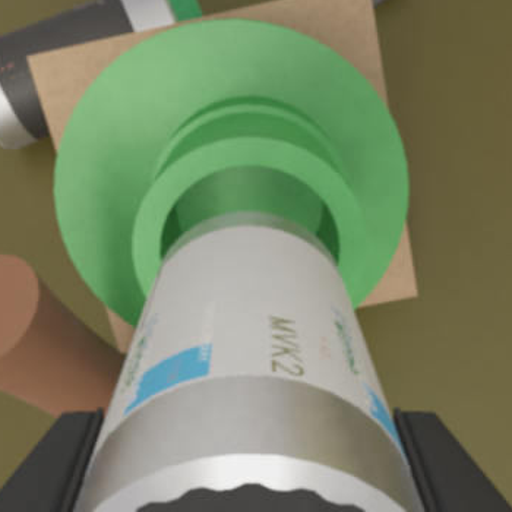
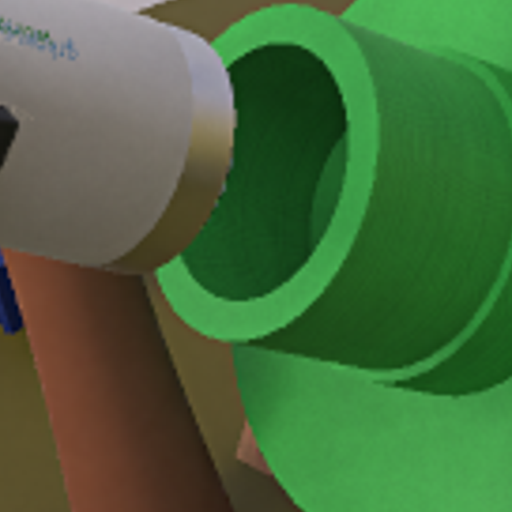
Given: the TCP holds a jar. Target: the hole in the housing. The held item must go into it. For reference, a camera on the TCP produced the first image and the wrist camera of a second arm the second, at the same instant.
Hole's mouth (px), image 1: [249, 251]
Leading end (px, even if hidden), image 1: [248, 296]
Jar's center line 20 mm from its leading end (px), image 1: [248, 353]
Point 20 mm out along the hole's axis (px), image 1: [250, 293]
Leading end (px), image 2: [161, 154]
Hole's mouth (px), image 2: [256, 170]
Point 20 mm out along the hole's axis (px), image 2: [157, 142]
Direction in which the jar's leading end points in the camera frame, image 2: [0.66, 0.19, 0.73]
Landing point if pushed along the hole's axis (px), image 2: [250, 179]
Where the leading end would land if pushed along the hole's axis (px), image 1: [248, 258]

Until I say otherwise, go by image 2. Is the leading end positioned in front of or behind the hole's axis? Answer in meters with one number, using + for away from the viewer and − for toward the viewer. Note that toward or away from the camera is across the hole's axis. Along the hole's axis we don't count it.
+0.001

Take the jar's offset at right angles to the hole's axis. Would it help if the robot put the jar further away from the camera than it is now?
No

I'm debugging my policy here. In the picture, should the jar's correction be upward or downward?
Upward

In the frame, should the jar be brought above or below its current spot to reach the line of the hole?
Above
